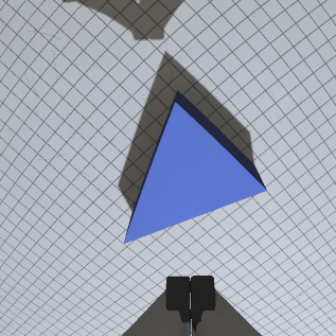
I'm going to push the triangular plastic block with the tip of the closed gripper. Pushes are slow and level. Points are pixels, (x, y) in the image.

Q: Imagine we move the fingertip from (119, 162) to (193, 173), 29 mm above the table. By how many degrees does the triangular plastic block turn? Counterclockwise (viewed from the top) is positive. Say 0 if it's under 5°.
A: 0
